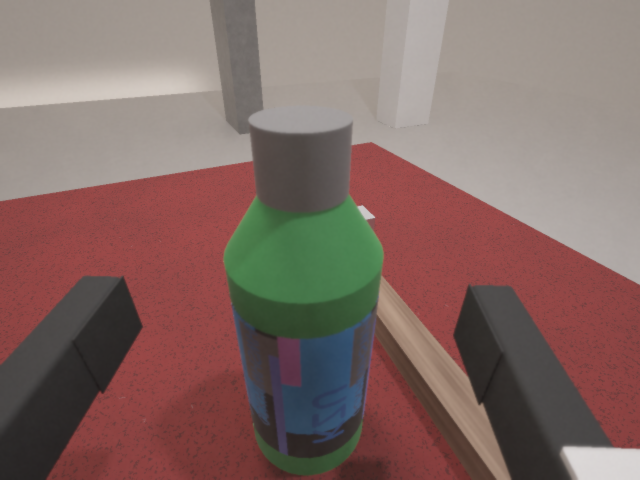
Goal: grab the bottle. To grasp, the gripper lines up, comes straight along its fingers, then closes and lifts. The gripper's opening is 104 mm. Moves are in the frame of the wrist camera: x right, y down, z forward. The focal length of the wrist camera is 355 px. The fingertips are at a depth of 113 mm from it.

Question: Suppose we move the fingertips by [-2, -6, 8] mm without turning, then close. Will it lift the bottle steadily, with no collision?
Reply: Yes

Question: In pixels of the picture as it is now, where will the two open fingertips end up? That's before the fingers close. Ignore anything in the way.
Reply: [141, 282] and [446, 289]
